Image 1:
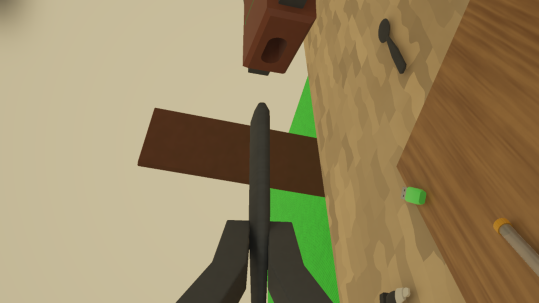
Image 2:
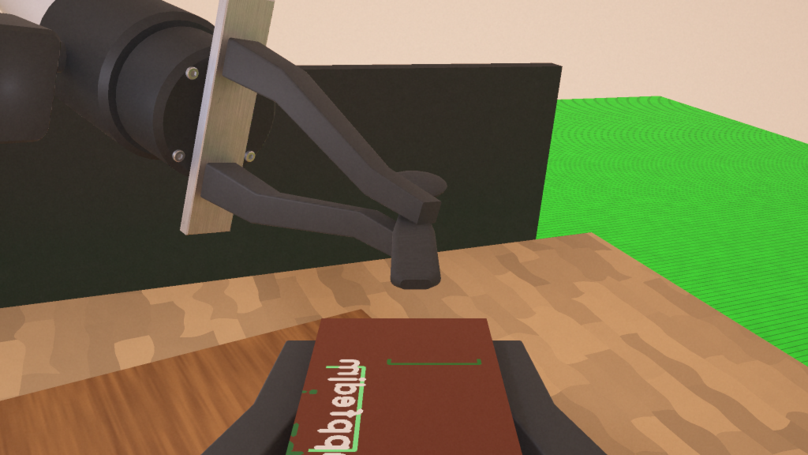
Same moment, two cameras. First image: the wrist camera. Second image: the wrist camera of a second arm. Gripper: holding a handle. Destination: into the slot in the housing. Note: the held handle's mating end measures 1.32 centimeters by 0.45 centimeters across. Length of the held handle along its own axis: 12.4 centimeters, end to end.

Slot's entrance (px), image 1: (273, 50)
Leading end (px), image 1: (259, 107)
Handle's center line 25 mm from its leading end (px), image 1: (259, 171)
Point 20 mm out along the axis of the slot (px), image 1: (274, 95)
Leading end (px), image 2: (415, 284)
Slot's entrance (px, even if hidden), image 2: (415, 350)
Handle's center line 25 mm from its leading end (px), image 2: (414, 251)
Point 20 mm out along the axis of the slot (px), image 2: (413, 313)
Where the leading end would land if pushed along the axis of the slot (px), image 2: (417, 329)
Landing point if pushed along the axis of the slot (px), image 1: (260, 49)
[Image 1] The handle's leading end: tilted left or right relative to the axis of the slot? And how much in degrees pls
0°
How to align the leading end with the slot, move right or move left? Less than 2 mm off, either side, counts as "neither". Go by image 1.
Right
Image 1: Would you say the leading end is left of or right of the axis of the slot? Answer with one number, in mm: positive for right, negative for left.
-5.2
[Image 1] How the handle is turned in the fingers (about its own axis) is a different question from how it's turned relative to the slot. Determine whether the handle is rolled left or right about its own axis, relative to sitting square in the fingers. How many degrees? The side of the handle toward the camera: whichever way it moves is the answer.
16° right
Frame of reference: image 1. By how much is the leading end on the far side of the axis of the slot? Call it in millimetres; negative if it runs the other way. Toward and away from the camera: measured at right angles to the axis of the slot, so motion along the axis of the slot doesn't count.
-1.0
